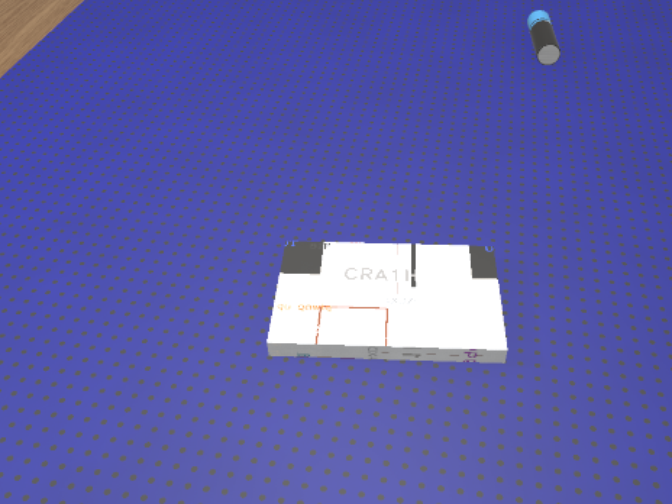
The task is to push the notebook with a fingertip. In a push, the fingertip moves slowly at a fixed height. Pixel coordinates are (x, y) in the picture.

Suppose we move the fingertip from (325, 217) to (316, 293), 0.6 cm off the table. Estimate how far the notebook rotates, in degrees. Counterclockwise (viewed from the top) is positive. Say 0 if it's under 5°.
25
